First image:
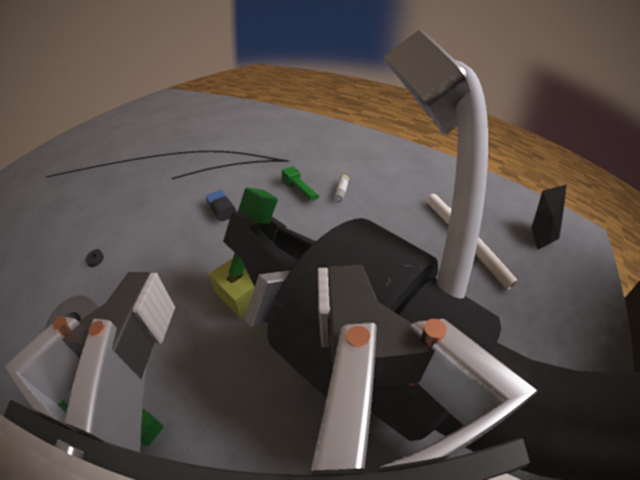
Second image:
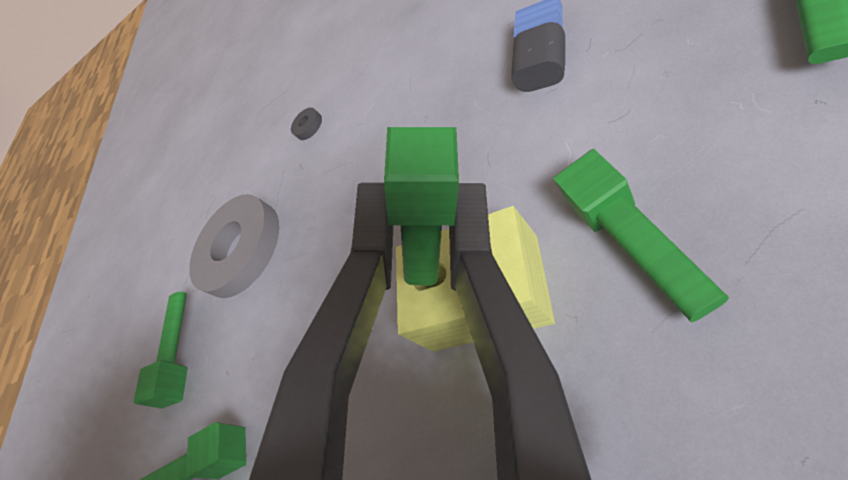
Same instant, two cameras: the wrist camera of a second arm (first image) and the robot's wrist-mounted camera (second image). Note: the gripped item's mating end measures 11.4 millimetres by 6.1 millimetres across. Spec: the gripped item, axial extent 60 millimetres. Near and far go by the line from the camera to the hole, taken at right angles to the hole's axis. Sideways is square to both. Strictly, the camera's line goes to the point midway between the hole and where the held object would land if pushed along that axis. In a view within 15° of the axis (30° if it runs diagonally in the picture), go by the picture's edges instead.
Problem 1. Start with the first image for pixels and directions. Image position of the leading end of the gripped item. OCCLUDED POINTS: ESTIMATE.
(235, 272)

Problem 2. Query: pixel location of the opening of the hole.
(235, 276)

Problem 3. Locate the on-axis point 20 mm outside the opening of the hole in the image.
(230, 256)

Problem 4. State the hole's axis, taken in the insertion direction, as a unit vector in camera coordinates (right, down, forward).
[-0.04, 0.73, 0.68]

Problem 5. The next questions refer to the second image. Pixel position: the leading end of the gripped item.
(420, 277)

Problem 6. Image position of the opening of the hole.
(428, 277)

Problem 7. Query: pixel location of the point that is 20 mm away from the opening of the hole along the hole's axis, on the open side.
(396, 253)

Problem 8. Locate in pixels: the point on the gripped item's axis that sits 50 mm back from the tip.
(421, 180)

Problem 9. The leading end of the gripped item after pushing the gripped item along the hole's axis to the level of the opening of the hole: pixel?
(429, 283)

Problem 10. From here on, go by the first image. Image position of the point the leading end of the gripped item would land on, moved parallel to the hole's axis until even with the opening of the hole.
(236, 277)

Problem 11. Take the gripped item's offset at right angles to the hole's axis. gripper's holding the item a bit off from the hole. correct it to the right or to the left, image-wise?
to the left

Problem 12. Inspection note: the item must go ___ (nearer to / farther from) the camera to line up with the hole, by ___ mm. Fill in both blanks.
Farther from, 2 mm

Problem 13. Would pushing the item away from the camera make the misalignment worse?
No

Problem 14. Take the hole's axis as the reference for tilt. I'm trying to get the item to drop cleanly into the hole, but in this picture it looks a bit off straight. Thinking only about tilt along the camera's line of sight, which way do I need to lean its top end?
Toward the camera

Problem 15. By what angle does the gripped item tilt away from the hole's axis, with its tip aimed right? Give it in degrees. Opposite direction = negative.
-27

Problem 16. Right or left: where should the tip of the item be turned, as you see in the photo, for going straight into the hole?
right
